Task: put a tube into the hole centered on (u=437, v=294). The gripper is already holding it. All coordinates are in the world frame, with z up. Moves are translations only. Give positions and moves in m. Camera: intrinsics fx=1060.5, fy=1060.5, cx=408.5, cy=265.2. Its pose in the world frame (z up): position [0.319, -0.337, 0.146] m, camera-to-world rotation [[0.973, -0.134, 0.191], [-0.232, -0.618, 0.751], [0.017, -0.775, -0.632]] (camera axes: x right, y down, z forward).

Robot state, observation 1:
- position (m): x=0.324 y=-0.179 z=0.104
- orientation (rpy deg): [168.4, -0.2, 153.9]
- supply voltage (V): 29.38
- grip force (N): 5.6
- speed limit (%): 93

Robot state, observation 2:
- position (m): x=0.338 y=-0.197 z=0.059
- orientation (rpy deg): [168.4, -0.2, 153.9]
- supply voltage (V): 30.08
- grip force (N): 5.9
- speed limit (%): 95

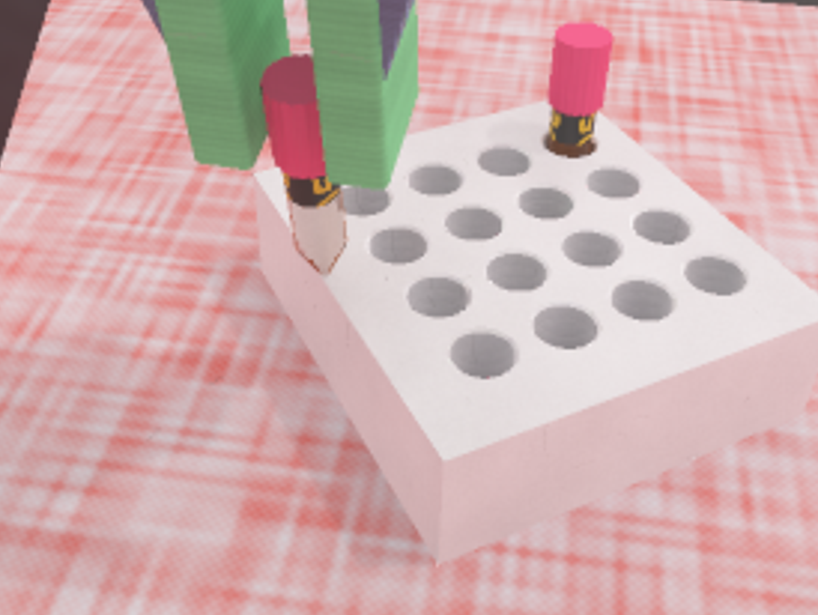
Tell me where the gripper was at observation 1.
x=0.324 y=-0.179 z=0.104
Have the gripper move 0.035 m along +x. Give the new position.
x=0.373 y=-0.197 z=0.059
